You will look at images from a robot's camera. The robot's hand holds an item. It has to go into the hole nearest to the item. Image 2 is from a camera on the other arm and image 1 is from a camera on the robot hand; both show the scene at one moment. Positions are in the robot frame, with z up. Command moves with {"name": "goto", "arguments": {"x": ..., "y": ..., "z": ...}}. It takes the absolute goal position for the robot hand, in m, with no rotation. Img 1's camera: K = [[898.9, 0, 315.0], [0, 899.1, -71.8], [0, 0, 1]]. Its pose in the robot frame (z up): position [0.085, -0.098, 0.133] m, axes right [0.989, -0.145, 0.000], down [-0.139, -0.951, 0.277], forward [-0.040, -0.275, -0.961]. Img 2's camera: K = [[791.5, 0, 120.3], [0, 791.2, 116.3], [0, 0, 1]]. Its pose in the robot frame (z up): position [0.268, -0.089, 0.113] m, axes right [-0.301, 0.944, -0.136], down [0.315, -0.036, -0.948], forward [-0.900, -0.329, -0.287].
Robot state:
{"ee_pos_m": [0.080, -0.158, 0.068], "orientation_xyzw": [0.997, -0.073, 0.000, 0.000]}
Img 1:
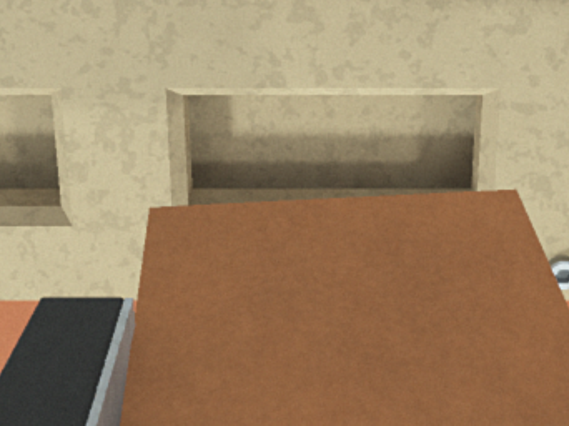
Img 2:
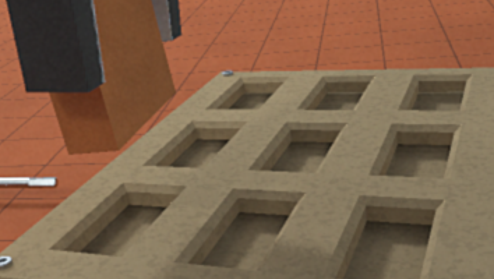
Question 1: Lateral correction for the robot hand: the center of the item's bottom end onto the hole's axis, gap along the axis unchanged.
{"name": "goto", "arguments": {"x": 0.080, "y": -0.163, "z": 0.068}}
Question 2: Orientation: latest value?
[0.997, -0.073, 0.000, 0.000]
